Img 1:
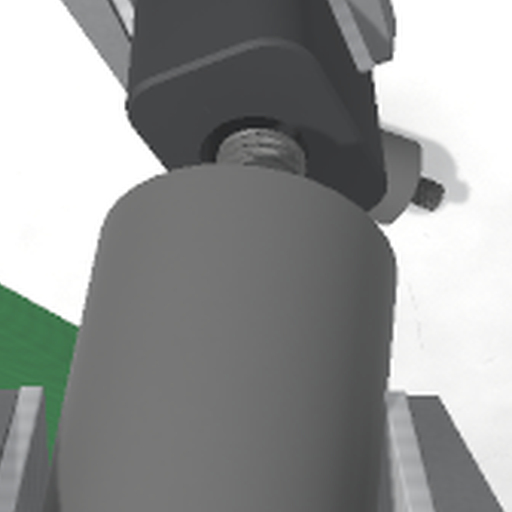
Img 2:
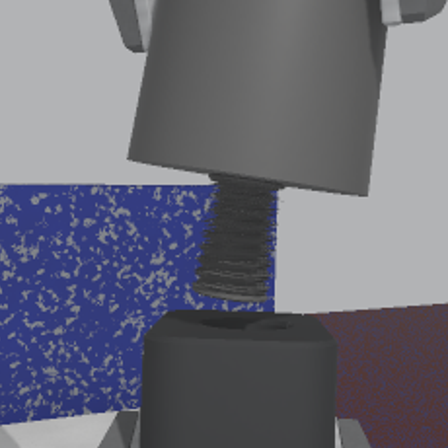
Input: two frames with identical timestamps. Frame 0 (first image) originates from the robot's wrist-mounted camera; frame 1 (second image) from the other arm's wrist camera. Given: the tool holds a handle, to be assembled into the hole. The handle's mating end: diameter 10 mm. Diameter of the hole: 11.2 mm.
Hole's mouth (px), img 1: (254, 154)
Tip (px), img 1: (262, 157)
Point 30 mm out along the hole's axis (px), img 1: (259, 388)
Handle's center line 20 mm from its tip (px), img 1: (239, 309)
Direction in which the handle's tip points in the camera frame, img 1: [0.14, -0.70, 0.70]
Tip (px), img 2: (229, 295)
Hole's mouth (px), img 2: (246, 323)
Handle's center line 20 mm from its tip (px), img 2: (253, 137)
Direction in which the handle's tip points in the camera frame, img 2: [-0.15, 0.99, 0.04]
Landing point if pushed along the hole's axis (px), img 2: (228, 325)
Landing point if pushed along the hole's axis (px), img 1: (261, 132)

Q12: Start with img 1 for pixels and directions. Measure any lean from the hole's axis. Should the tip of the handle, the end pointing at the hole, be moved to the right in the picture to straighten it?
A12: No

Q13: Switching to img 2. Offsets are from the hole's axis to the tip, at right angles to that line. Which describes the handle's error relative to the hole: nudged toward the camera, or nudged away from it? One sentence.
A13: It's nudged toward the camera.

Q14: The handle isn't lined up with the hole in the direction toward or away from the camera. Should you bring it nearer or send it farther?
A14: Farther
